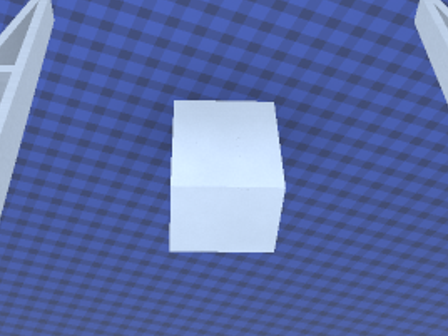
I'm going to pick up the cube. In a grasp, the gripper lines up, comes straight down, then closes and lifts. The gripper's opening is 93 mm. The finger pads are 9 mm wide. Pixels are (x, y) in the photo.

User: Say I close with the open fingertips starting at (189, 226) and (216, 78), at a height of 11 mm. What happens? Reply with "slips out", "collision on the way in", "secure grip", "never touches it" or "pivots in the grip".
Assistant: secure grip
